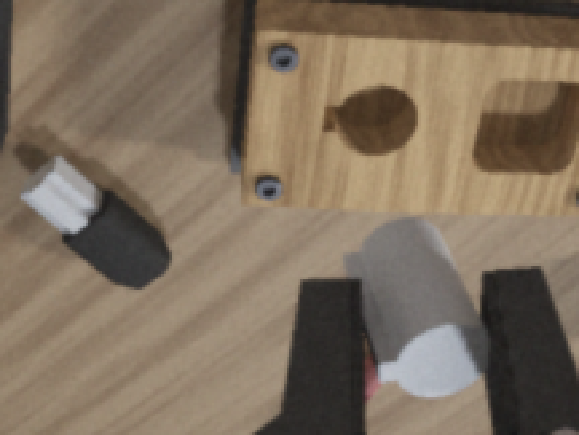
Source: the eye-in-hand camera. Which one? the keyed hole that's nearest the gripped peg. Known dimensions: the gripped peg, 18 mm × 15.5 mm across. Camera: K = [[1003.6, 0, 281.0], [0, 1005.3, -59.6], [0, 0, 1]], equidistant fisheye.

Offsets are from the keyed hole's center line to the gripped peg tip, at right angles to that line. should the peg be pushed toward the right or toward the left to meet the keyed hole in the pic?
toward the right
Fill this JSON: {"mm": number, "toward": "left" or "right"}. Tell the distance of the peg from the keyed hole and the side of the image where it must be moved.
{"mm": 1.0, "toward": "right"}
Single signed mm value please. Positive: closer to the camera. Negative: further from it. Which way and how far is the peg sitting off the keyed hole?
-1.3
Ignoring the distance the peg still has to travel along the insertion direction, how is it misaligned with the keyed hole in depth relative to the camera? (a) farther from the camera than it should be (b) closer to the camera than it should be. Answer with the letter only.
a
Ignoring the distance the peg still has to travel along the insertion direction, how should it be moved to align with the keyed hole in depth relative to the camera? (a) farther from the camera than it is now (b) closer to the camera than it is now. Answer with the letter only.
b
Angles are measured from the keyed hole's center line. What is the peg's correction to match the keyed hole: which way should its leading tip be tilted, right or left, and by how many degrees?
Right, 6 degrees
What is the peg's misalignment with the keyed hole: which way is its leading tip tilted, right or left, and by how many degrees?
Left, 6 degrees
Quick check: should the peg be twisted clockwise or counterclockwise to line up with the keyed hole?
clockwise
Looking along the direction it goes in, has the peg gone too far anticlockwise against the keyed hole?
Yes
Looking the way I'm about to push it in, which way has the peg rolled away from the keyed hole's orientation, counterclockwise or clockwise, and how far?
Counterclockwise, 10°.
